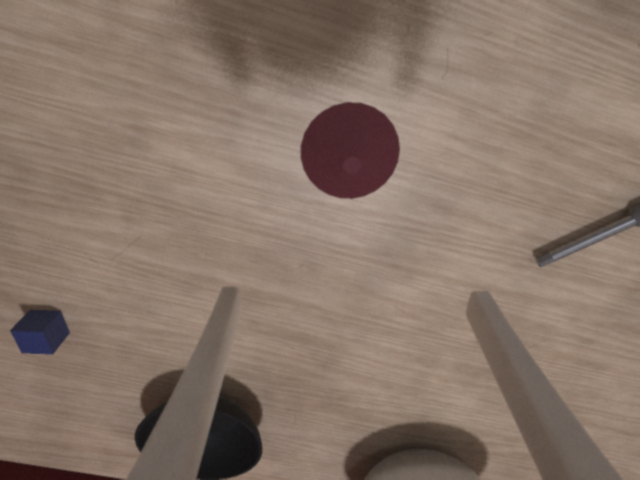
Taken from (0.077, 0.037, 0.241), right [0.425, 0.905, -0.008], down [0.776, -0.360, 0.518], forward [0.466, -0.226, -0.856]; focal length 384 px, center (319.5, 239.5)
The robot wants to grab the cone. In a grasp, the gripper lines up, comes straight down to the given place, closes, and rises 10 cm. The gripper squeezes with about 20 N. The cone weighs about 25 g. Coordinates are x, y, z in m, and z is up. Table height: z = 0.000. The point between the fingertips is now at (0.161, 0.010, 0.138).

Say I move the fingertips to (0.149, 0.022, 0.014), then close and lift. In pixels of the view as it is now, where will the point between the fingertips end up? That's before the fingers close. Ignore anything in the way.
(351, 146)

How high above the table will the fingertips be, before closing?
0.014 m

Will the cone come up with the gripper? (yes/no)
no
